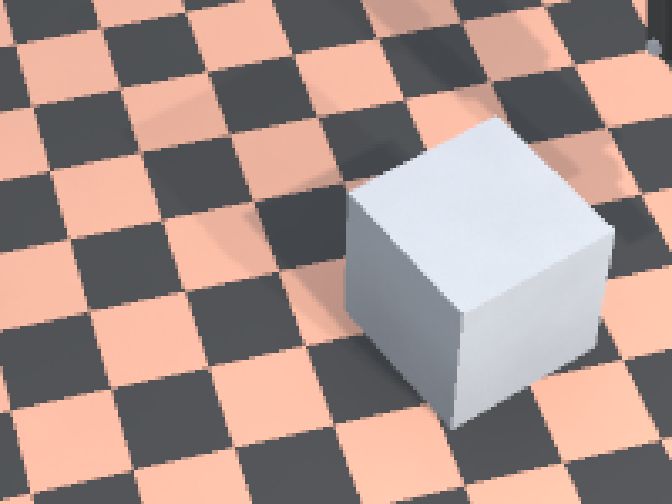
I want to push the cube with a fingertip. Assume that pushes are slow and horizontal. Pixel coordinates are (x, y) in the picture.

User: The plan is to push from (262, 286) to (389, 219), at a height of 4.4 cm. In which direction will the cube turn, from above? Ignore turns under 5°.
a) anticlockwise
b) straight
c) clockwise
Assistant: c
